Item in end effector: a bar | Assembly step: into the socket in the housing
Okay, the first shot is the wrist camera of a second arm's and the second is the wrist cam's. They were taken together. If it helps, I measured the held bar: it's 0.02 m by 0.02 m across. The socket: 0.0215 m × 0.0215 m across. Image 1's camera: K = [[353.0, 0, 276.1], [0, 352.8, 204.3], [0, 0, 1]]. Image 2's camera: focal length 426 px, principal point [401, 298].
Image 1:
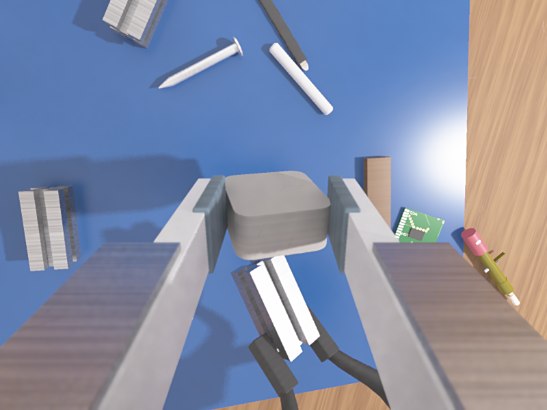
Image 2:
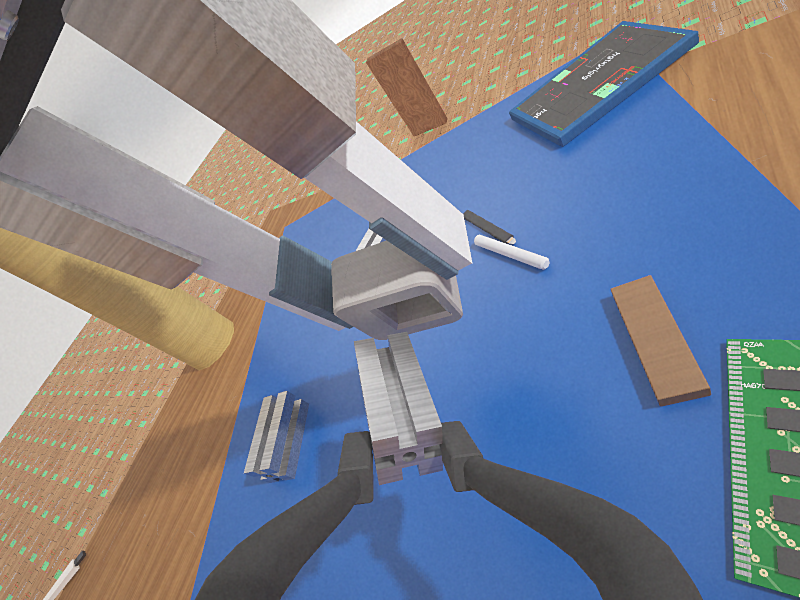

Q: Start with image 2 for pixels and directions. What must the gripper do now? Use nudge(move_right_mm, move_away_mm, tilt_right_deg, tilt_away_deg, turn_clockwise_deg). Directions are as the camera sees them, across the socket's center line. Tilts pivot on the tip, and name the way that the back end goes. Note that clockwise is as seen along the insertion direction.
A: nudge(13.1, -3.3, -7, 32, -25)
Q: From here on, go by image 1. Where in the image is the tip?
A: [255, 262]
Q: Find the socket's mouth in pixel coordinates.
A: [282, 230]
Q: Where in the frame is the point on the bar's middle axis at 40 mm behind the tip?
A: [288, 334]
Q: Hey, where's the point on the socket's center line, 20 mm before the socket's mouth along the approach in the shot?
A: [280, 263]
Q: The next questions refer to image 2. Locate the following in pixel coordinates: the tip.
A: [383, 357]
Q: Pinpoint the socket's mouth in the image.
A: [412, 313]
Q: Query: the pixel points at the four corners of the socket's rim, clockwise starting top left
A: [375, 311], [428, 295], [447, 314], [398, 327]
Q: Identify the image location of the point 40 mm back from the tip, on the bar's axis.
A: [405, 440]
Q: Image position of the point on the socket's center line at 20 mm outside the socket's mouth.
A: [418, 362]
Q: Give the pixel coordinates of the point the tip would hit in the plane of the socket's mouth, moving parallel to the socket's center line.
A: [379, 320]
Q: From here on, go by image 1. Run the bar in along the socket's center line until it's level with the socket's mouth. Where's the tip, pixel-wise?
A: [256, 235]
